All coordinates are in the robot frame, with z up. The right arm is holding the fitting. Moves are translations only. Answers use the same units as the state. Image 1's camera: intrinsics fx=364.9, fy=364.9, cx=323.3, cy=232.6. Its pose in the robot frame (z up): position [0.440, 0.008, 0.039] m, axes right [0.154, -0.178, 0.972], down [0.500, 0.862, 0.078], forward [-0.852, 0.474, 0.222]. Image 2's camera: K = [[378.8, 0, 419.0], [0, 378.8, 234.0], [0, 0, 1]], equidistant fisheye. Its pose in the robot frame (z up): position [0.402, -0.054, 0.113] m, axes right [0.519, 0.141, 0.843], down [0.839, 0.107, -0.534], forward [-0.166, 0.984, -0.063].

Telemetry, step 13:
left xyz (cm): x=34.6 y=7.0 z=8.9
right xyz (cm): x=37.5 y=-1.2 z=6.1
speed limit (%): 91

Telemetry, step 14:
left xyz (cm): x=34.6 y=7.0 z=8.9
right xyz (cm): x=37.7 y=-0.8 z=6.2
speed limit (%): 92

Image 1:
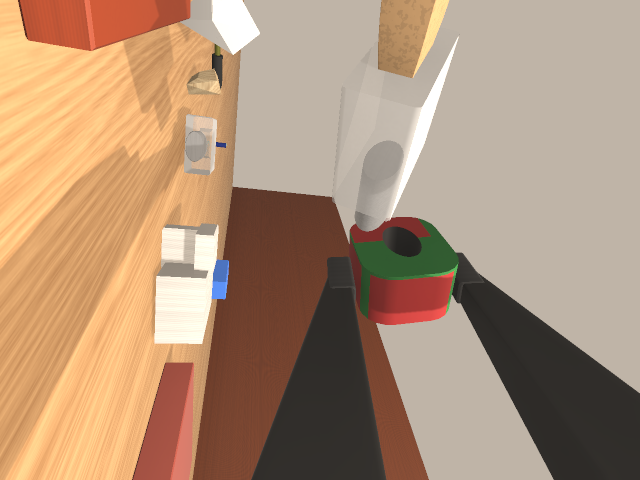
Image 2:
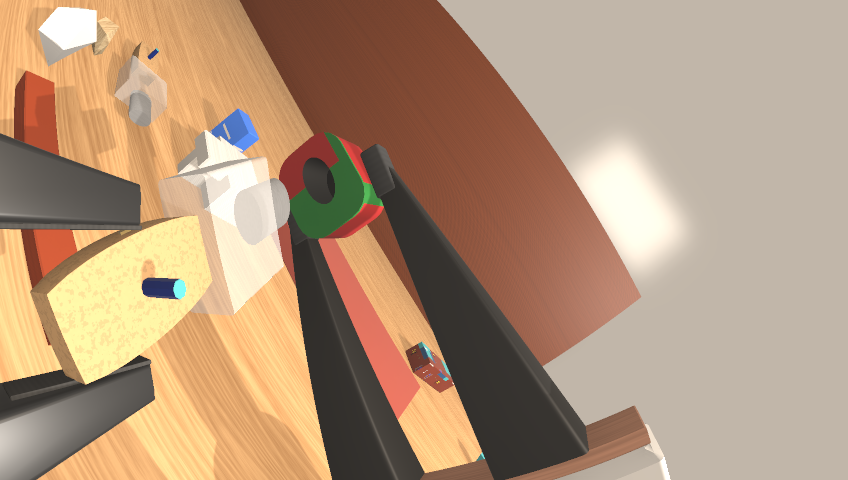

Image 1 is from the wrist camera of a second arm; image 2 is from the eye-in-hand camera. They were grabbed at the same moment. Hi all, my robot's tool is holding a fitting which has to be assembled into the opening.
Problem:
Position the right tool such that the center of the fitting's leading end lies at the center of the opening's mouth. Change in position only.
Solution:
x=-0.2 y=1.0 z=1.3
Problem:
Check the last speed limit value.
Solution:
92%
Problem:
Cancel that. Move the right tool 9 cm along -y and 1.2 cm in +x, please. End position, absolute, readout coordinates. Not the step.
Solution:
x=38.9 y=-9.8 z=6.2
